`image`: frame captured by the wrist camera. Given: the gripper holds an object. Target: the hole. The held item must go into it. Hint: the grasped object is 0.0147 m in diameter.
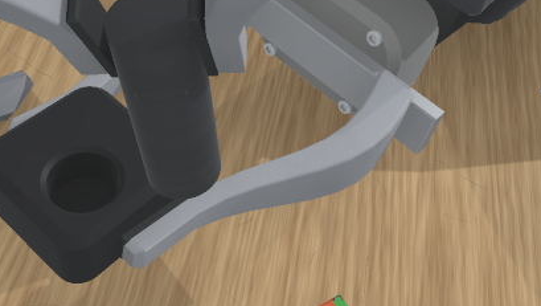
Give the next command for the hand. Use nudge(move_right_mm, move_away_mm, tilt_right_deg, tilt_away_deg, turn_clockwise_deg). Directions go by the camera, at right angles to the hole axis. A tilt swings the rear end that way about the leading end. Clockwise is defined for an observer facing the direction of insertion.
nudge(-20.5, 9.5, 10, 0, 0)
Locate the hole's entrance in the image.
(83, 178)
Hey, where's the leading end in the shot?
(184, 167)
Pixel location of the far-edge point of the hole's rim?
(85, 149)
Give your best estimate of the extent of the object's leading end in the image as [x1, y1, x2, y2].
[147, 137, 220, 199]
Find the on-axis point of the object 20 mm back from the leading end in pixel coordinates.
(170, 104)
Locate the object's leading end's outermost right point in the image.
(221, 163)
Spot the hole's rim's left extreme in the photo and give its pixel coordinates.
(45, 179)
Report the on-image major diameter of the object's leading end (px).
75
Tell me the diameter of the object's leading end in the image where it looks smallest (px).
61
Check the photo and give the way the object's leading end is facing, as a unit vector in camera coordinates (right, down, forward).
[0.01, 0.65, 0.76]
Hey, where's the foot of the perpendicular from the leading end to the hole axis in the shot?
(79, 130)
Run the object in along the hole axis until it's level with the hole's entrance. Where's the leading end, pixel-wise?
(179, 213)
